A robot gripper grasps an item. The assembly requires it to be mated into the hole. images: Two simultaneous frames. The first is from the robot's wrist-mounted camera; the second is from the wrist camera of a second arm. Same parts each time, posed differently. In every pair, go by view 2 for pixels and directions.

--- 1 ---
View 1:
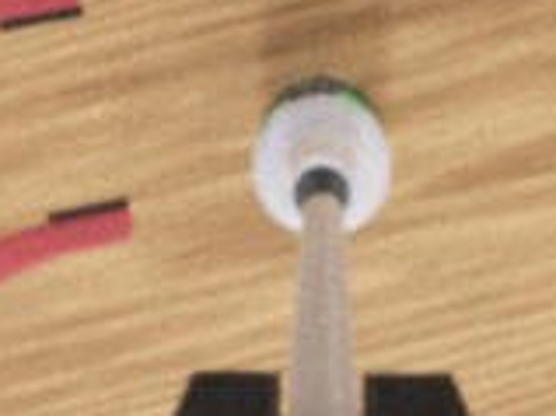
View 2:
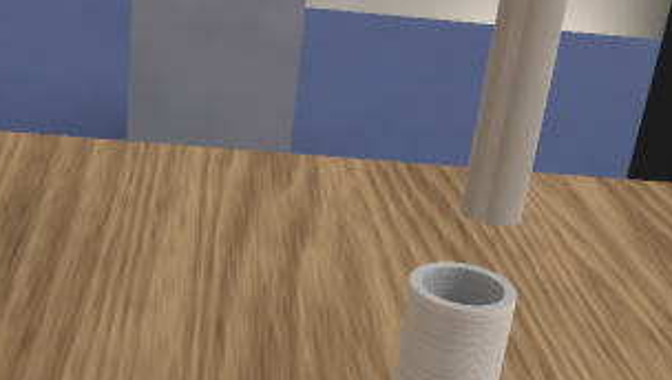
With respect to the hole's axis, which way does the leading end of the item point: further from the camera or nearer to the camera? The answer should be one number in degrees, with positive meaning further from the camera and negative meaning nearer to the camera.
0

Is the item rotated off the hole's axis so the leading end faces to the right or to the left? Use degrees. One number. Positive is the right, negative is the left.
0
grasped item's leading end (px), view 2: (490, 214)
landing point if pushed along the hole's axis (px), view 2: (475, 287)

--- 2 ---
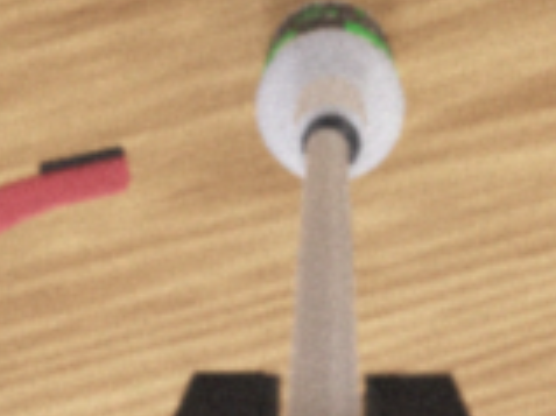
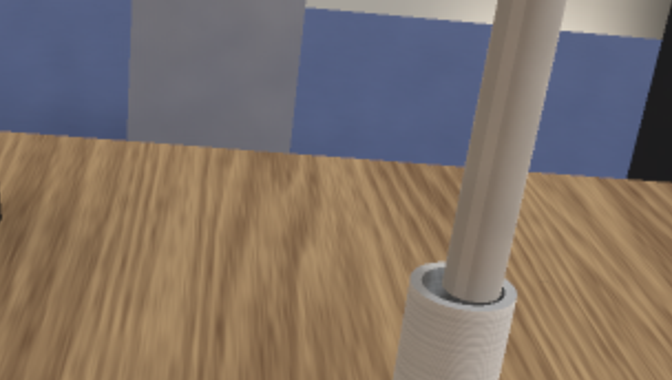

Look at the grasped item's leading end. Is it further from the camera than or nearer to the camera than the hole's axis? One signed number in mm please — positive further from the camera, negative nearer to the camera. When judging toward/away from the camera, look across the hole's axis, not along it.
-1

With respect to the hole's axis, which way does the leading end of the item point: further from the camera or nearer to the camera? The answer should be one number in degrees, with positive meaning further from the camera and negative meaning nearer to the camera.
0

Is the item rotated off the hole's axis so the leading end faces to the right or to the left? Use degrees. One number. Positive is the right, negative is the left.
-1
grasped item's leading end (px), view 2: (471, 288)
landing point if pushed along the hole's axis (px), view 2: (470, 289)

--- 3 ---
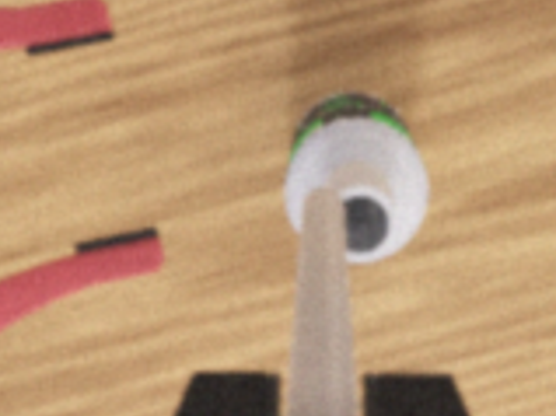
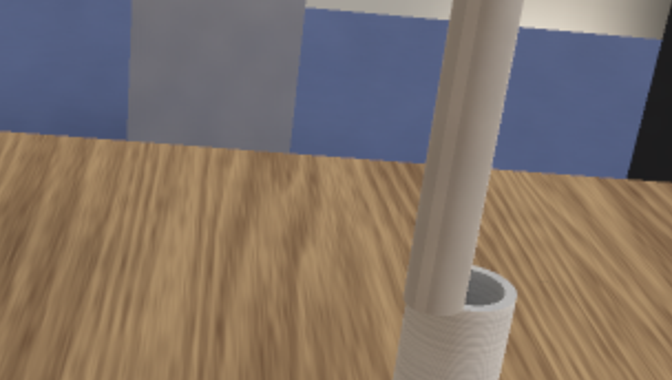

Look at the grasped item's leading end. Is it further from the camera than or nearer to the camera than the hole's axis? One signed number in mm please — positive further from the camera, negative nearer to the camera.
-8

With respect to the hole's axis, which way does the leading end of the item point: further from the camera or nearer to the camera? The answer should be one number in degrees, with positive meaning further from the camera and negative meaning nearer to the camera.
0

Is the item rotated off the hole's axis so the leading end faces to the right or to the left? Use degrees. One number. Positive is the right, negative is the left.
0
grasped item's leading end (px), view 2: (433, 301)
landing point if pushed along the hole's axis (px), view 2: (433, 304)
